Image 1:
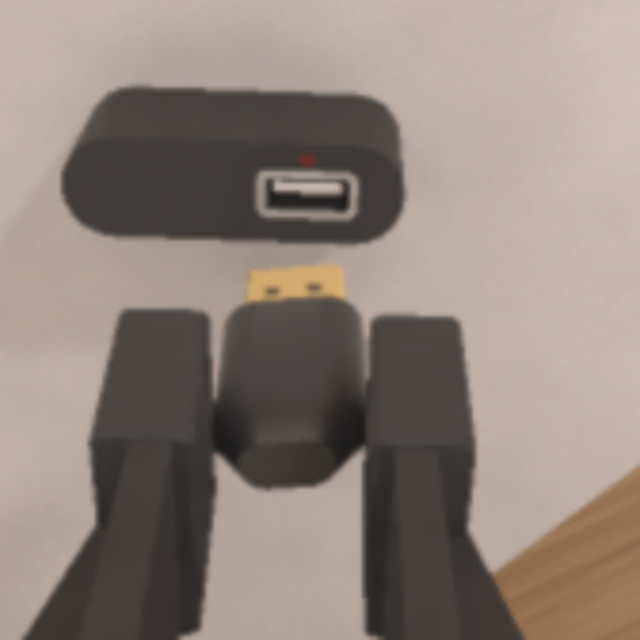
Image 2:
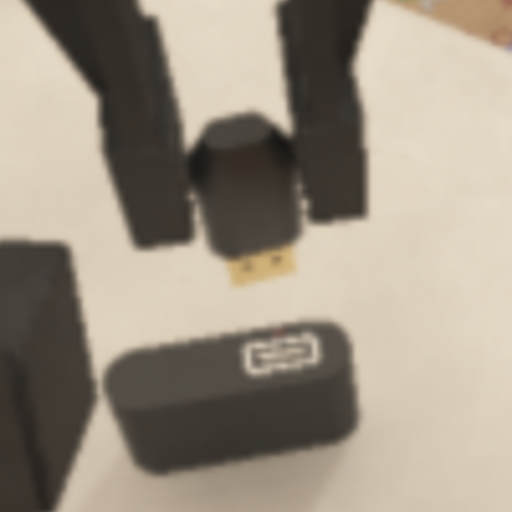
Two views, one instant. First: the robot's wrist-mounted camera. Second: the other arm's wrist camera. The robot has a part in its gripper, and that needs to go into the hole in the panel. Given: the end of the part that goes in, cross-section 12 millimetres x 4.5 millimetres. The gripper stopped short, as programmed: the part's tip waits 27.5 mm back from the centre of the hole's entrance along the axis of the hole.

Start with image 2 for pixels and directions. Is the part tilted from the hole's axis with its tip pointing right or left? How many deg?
1° left

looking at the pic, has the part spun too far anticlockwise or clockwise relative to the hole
anticlockwise

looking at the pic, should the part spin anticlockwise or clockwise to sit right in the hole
clockwise

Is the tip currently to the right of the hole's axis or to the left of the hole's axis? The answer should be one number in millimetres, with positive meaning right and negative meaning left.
-0.5

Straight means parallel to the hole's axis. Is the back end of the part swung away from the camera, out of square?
No

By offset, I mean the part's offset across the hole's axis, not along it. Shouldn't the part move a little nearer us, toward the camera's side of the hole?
No

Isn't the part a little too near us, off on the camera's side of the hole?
Yes
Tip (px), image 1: (296, 281)
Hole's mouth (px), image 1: (307, 195)
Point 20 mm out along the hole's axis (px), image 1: (302, 248)
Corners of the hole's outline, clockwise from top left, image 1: (264, 177), (350, 180), (349, 212), (264, 209)
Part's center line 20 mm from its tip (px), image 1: (292, 368)
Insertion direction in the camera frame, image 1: [0.00, -0.51, 0.86]
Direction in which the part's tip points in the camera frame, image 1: [-0.01, -0.60, 0.80]
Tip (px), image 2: (262, 271)
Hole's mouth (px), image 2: (281, 354)
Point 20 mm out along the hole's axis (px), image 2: (268, 291)
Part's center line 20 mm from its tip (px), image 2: (250, 204)
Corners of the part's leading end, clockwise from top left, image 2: (227, 269), (291, 253), (297, 272), (233, 289)
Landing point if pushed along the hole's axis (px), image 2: (280, 360)
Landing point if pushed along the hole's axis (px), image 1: (304, 204)

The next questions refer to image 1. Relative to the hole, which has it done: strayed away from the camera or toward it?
away

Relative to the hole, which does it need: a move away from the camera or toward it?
toward
